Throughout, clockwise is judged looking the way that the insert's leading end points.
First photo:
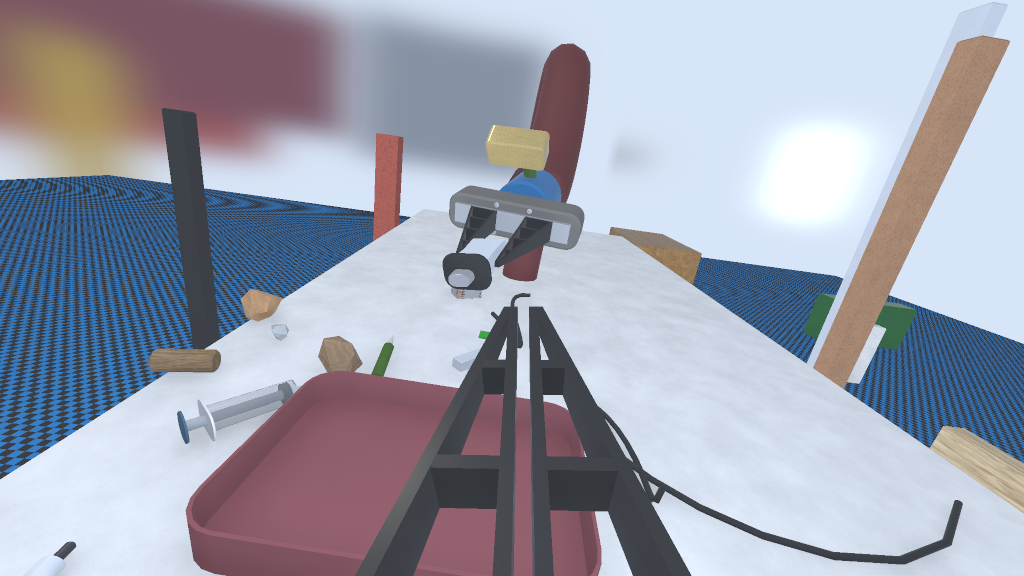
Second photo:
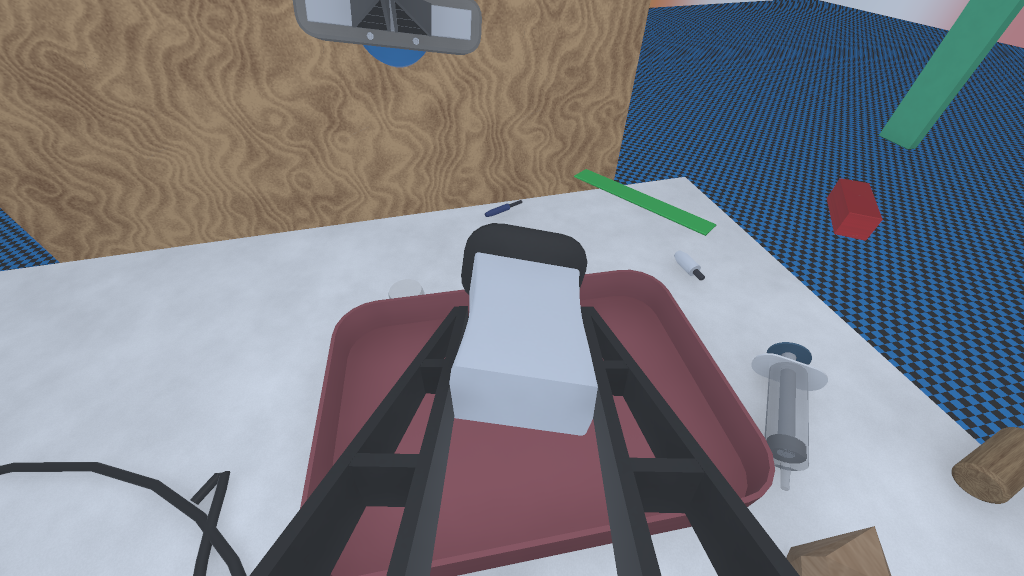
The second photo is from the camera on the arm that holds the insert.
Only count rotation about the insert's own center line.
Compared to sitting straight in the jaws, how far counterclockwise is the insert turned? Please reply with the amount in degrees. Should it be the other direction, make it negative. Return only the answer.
-11
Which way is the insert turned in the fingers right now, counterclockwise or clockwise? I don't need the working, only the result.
Clockwise
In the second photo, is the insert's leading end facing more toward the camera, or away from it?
Away
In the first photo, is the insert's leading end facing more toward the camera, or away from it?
Toward
